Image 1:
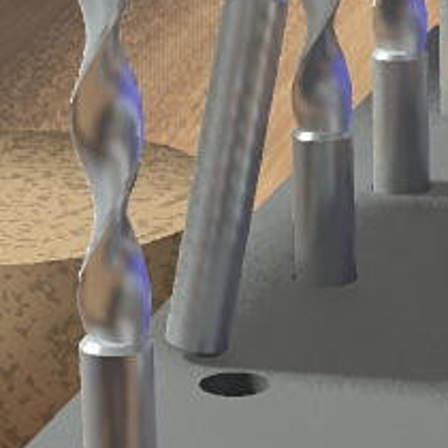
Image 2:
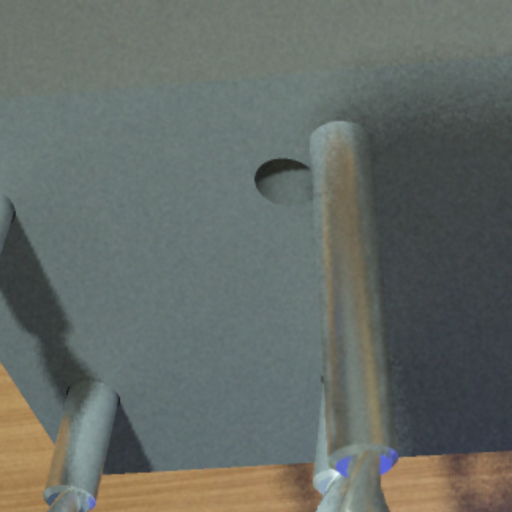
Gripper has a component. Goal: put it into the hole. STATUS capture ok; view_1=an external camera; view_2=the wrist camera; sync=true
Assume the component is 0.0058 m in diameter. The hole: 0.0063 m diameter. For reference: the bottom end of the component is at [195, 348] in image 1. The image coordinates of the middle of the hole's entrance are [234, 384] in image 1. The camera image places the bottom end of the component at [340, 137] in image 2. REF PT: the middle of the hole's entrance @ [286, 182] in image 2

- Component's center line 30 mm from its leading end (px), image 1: [249, 37]
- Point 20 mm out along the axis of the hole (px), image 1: [227, 172]
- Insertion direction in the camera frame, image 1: [0.10, 0.96, 0.26]
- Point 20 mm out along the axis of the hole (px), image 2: [265, 336]
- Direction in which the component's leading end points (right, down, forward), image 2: [-0.11, -0.89, 0.44]
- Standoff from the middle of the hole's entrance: 1 mm
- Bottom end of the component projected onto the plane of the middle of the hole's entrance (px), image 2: [340, 133]
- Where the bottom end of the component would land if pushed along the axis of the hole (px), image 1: [195, 354]

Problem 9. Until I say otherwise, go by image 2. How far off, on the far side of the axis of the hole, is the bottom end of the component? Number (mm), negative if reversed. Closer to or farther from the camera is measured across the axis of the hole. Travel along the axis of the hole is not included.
-7

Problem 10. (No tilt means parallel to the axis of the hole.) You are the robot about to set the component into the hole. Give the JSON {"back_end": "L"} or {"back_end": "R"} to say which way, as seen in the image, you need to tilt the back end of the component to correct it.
{"back_end": "L"}

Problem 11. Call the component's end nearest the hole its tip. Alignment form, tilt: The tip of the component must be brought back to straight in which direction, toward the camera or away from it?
The tip must be brought back 7.8° away from the camera.

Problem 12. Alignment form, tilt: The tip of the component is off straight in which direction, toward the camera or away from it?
The tip is off straight by 7.8° toward the camera.

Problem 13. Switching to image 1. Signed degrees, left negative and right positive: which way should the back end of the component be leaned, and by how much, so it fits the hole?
-11.0°

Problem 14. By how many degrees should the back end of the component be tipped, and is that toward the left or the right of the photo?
11.0°, toward the left.
